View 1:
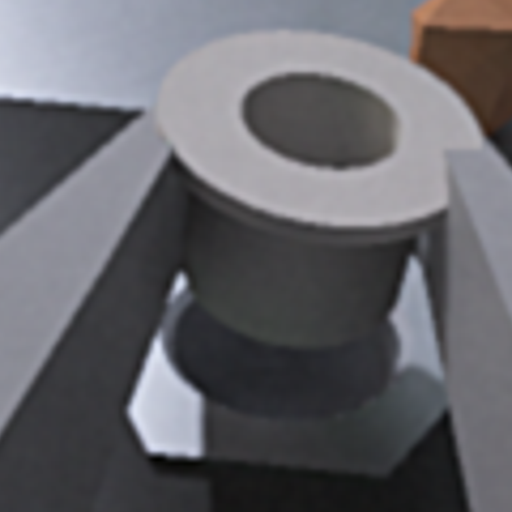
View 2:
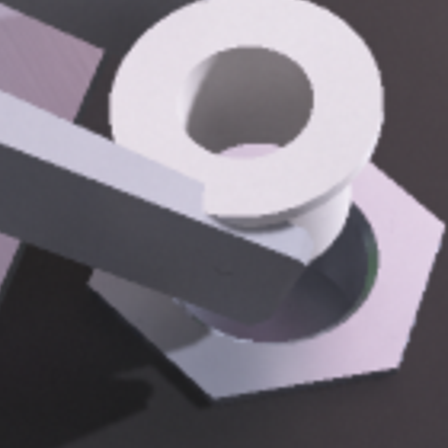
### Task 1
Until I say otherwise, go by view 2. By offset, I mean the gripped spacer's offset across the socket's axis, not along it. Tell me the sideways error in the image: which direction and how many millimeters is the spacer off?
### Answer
Left, 2.1 mm
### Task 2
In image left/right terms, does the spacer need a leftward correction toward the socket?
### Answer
No
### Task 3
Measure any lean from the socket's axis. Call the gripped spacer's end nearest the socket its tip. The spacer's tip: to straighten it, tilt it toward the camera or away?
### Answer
Toward, by 5°.
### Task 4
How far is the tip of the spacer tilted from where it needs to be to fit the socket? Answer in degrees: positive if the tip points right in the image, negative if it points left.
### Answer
+6°
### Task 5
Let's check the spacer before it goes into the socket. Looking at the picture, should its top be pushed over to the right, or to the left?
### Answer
Right
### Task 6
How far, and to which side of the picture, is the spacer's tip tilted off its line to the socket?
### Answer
6° to the right
